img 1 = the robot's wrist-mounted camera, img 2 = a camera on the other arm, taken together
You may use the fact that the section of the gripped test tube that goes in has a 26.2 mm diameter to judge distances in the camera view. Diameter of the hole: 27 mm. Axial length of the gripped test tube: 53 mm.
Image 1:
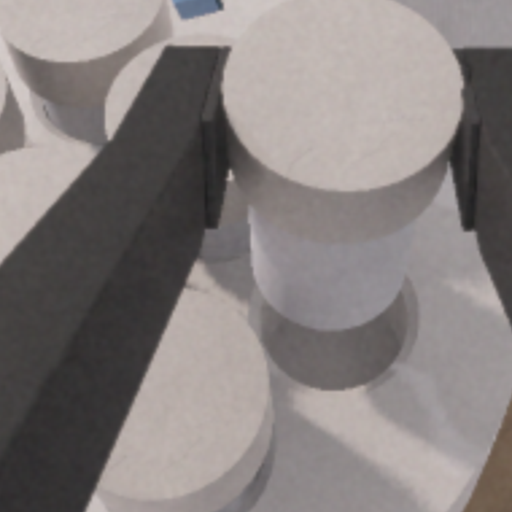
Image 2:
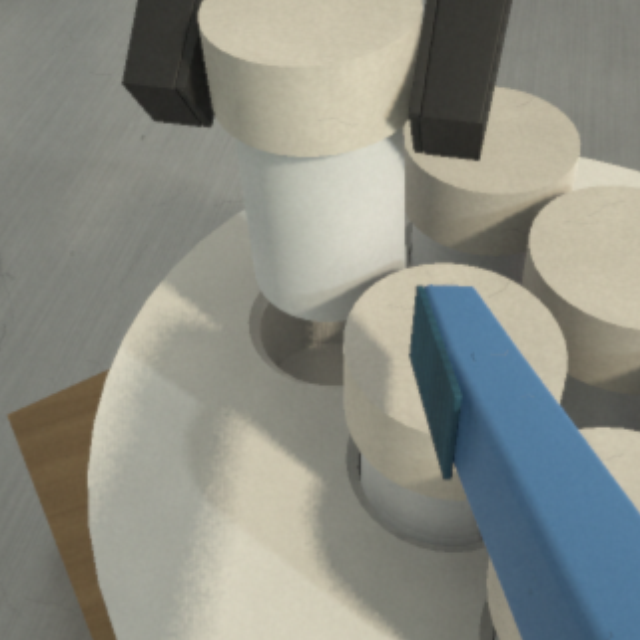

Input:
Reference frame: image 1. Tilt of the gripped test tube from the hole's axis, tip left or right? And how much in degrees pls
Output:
2° left
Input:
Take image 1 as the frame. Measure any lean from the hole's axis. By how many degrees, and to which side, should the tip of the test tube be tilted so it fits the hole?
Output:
2° to the right
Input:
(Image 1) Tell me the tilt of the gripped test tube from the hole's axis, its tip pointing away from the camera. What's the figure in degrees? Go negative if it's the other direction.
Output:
0
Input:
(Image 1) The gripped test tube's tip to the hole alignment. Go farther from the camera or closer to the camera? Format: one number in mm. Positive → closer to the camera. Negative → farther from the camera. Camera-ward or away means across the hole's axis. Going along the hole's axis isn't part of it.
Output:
2.8
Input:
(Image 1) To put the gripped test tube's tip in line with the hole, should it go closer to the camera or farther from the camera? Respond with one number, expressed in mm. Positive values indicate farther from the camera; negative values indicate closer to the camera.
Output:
-2.8
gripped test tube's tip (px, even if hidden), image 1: (329,258)
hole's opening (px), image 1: (333,313)
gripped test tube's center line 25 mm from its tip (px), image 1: (335,187)
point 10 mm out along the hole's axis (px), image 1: (333,291)
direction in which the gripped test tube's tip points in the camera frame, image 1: [-0.05, 0.58, 0.82]
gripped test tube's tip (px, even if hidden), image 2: (329,268)
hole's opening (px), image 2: (330,320)
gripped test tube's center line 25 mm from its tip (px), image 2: (321,158)
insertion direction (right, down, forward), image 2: [0.06, 0.78, 0.62]
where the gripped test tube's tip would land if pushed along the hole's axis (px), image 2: (331,331)
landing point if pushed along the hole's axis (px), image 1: (329,299)
